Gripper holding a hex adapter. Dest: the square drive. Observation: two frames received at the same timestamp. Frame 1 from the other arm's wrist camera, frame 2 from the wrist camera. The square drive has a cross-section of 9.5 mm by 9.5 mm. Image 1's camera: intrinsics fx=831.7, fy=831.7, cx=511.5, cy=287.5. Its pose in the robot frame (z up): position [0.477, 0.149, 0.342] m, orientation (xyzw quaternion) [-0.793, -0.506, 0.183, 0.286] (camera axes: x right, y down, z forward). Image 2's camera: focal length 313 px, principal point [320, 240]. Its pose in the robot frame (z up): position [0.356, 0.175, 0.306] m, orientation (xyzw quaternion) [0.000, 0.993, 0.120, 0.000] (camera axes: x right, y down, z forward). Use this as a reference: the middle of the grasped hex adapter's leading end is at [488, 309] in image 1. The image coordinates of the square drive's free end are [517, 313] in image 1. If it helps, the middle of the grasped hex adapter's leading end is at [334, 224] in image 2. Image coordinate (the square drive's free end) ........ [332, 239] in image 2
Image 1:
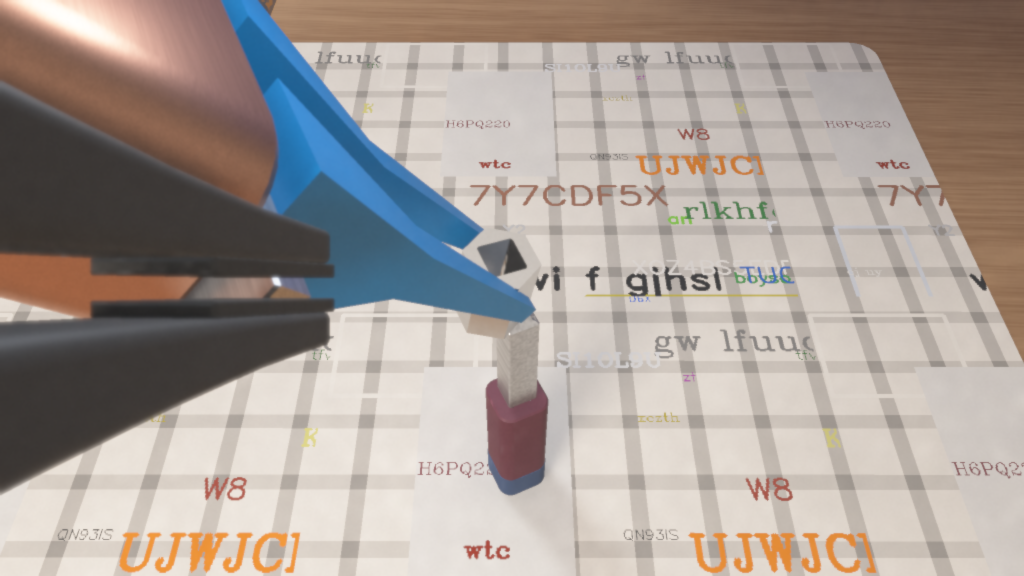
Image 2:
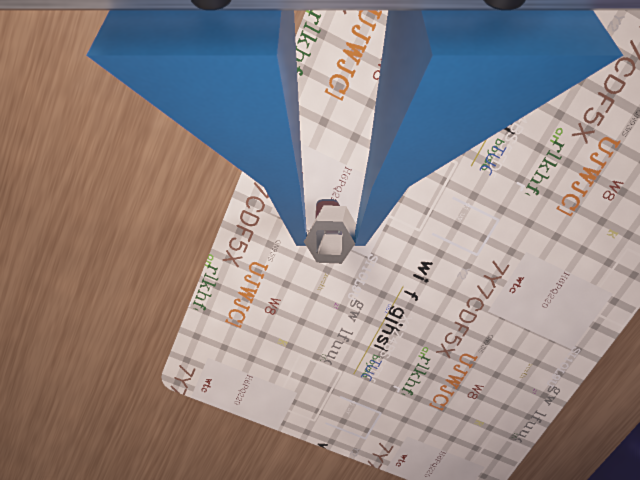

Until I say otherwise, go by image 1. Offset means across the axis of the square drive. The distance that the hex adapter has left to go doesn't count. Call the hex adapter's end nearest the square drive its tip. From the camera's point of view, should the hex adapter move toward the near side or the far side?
Toward the far side.
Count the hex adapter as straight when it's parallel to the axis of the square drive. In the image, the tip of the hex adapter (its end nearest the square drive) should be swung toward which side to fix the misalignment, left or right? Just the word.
right
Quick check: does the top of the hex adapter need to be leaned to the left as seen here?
Yes.
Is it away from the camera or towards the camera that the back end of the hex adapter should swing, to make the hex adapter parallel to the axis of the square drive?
Away
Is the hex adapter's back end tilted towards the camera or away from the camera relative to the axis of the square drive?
Towards
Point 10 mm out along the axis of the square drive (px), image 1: [517, 289]
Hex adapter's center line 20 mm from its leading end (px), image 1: [500, 265]
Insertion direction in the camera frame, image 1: [0.00, 0.64, 0.77]
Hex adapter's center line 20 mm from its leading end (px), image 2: [330, 239]
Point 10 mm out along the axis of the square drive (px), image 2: [332, 244]
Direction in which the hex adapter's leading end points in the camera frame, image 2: [0.14, -0.35, 0.93]
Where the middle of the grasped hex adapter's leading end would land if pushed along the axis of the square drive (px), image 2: [334, 222]
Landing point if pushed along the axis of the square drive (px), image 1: [489, 320]
